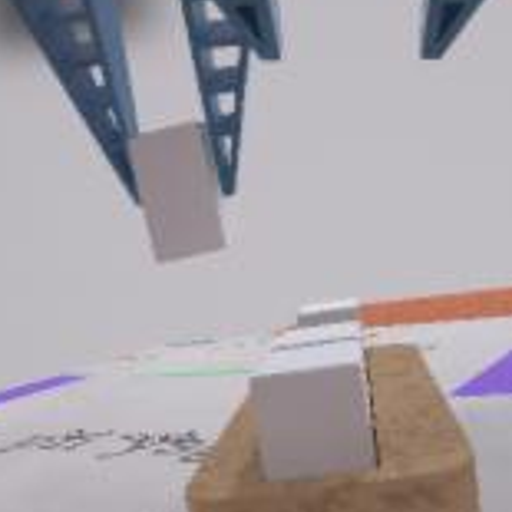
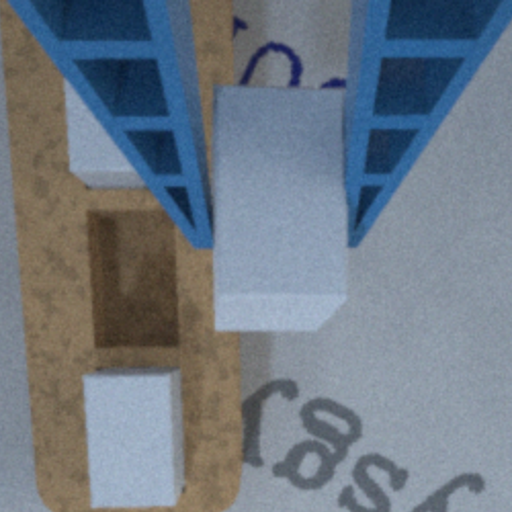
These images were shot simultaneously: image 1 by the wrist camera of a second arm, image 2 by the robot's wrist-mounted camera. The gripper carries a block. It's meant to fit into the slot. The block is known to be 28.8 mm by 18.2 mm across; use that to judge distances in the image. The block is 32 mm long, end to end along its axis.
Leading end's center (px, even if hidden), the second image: (264,249)

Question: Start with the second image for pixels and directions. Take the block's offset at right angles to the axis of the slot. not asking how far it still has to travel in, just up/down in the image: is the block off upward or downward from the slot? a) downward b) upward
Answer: b

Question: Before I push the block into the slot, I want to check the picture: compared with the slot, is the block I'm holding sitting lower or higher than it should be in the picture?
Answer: higher
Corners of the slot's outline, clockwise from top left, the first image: (301,376), (369,367), (371,387), (293,398)
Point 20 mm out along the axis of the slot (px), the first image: (322,307)
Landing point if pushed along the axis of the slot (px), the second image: (262,266)
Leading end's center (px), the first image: (200,247)
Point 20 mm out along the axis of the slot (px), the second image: (118,274)

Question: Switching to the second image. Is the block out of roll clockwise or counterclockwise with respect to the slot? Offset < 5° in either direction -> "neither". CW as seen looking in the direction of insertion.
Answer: neither

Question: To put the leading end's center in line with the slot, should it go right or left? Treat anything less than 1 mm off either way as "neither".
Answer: Left

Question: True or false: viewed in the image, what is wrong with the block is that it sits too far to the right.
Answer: True

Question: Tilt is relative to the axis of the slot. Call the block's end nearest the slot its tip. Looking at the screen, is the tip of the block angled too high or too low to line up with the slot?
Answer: Too low
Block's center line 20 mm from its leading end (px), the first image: (183,173)
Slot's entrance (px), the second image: (133,280)
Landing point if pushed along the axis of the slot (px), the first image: (224,398)
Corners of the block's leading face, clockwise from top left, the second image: (213,169), (310,171), (313,328), (217,328)

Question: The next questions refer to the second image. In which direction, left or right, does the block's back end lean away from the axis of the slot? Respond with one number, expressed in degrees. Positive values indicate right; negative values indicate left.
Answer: 4.0

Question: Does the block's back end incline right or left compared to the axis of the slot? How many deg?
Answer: Right, 4.0°
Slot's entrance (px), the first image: (333,381)
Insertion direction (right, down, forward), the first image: [0.14, 0.99, 0.08]
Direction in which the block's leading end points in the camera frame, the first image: [0.20, 0.95, 0.23]
